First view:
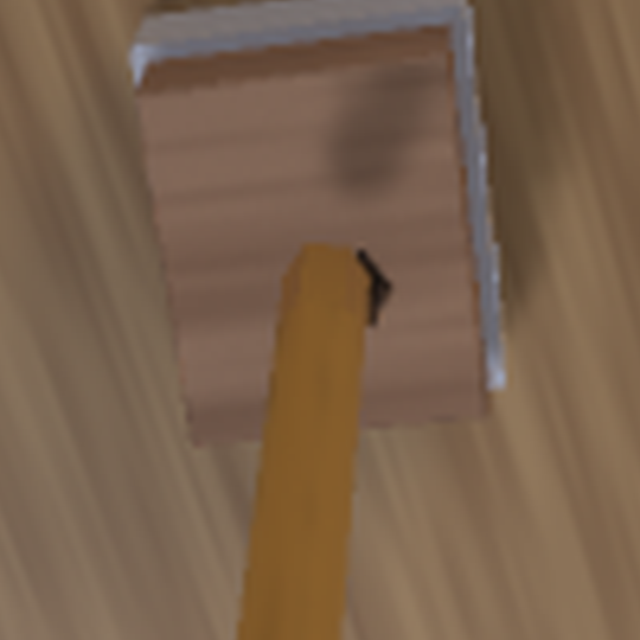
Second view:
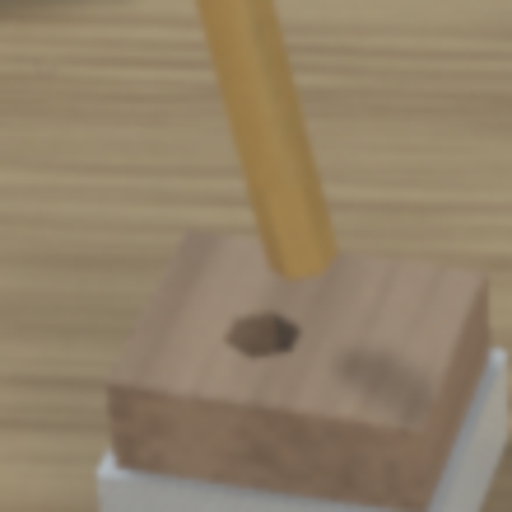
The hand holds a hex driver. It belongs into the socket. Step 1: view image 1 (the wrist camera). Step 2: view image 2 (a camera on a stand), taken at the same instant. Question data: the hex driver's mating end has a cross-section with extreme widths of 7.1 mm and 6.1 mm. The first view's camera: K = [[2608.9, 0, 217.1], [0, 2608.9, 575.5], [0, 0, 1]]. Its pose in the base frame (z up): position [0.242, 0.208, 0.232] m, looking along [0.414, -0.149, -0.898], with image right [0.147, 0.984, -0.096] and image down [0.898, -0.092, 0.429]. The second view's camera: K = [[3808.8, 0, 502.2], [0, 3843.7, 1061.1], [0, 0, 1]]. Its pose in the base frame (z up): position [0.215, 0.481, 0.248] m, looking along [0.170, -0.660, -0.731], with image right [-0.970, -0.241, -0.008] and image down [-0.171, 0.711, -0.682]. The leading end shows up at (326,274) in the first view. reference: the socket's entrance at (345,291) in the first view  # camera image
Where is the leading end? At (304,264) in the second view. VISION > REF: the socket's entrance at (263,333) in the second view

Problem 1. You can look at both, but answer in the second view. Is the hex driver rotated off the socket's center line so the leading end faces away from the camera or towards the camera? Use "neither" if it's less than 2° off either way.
Towards
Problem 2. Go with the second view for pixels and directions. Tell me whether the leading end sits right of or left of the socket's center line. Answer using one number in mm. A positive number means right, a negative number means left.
4.4
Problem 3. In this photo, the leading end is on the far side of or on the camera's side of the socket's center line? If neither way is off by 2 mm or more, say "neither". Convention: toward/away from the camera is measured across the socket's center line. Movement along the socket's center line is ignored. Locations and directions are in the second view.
neither
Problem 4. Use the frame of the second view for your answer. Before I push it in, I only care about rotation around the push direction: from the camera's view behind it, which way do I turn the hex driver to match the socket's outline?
Counterclockwise
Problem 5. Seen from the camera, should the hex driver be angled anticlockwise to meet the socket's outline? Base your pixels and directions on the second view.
Yes
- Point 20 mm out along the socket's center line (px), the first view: (332,376)
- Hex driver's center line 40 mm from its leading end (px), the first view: (296,570)
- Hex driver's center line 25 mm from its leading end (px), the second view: (242,30)
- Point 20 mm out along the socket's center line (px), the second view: (252,159)
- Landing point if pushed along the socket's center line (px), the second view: (308,336)
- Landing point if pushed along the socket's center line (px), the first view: (332,241)
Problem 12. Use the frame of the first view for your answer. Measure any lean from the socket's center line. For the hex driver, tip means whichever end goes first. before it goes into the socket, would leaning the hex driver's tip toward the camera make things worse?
yes
